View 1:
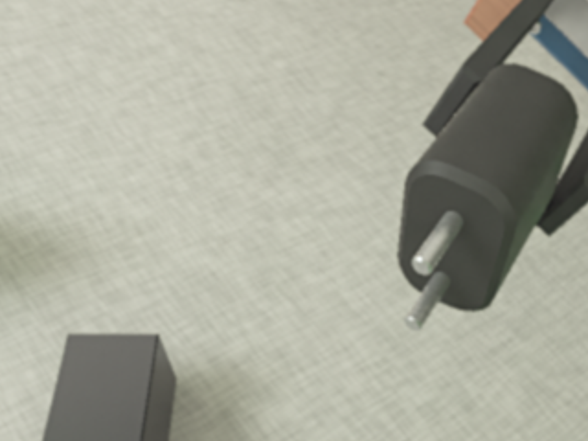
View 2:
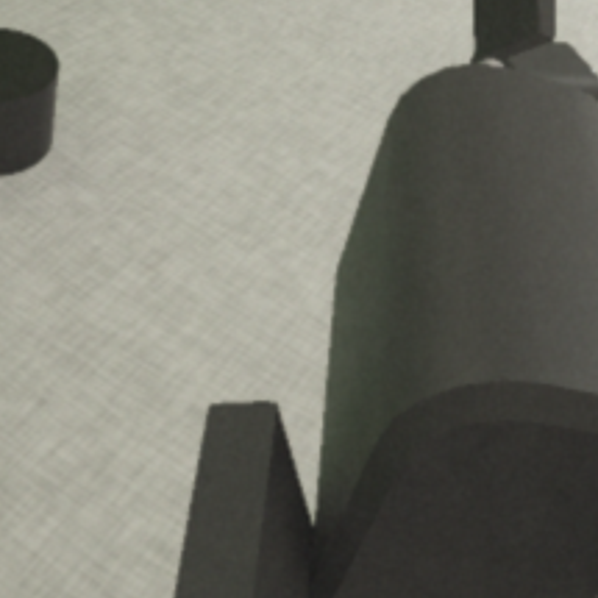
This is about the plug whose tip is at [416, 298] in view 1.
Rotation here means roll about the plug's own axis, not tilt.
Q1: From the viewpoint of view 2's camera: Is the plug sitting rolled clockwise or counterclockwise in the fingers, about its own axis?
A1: Clockwise

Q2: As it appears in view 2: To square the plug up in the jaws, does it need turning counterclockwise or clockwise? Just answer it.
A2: Counterclockwise

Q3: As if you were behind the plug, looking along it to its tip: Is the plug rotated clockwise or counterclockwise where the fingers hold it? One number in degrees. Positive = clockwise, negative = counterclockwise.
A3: 22

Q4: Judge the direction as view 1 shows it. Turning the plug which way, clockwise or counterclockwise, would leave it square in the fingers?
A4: Clockwise
